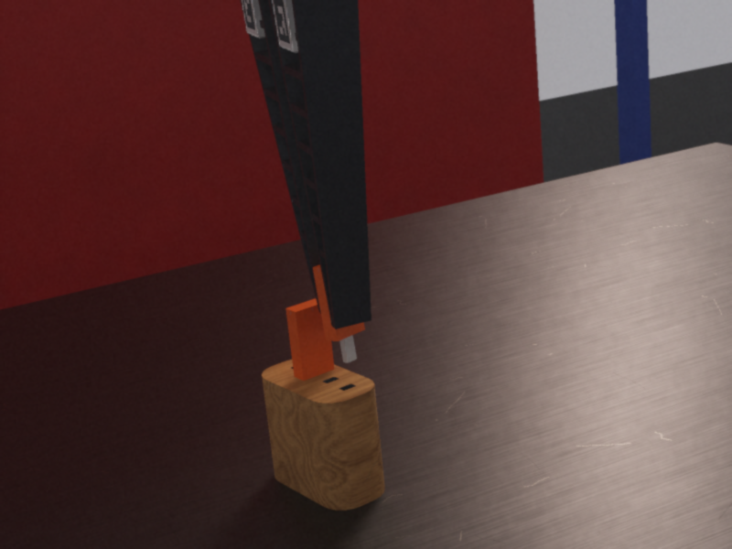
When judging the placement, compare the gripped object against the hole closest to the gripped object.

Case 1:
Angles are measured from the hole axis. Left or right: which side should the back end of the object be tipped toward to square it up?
Right
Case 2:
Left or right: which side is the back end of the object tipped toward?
Left
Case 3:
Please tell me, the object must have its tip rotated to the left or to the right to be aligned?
To the left.
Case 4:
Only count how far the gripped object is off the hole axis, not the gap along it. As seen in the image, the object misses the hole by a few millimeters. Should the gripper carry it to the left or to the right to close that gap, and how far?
To the left, 2 mm
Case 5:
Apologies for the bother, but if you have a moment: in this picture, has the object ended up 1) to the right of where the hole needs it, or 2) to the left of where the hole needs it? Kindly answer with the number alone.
1
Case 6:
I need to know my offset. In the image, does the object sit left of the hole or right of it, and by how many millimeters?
Right of it, 2 mm
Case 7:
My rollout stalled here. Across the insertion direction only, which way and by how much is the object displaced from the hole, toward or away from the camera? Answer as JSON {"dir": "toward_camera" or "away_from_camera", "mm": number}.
{"dir": "away_from_camera", "mm": 3}
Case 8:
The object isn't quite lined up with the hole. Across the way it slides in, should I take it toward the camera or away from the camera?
toward
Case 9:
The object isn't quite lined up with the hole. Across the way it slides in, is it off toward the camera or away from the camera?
away
